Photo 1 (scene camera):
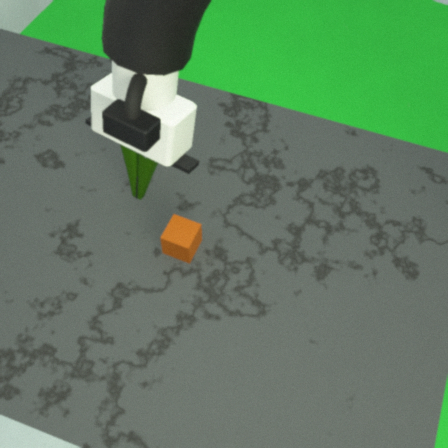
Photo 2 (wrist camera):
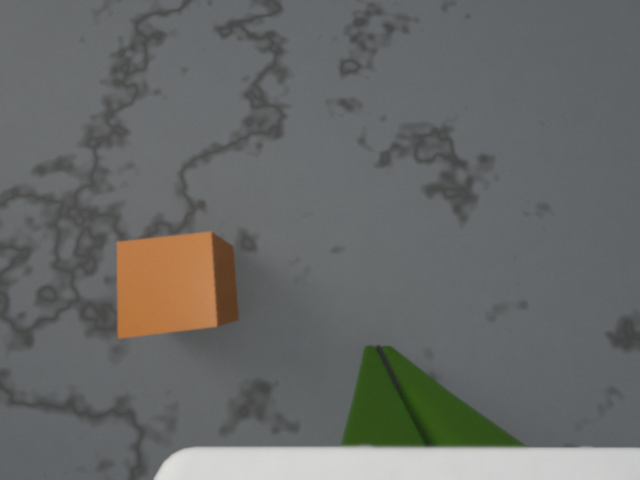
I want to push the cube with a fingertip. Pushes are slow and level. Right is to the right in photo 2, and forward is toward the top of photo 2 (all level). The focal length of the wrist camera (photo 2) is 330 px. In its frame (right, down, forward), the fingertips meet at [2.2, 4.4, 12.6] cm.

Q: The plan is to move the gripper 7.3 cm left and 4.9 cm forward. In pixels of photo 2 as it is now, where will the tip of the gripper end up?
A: [194, 229]

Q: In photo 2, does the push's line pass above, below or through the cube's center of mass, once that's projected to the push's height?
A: Above it

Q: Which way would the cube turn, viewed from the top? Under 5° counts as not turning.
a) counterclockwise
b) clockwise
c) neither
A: a

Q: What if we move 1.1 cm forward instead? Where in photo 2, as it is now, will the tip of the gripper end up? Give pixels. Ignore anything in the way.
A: [377, 325]
